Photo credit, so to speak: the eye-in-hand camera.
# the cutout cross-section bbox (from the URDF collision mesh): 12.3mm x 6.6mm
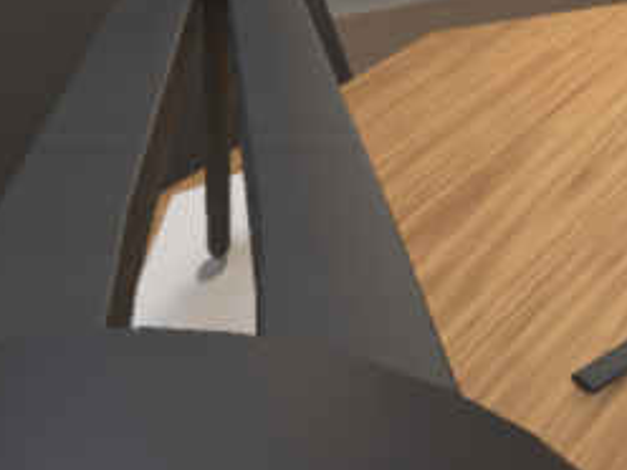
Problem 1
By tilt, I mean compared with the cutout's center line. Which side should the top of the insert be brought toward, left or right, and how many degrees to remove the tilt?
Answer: Left, 14.5°
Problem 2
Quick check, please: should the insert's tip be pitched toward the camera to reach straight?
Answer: Yes
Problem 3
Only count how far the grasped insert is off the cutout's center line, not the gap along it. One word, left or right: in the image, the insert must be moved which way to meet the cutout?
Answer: left
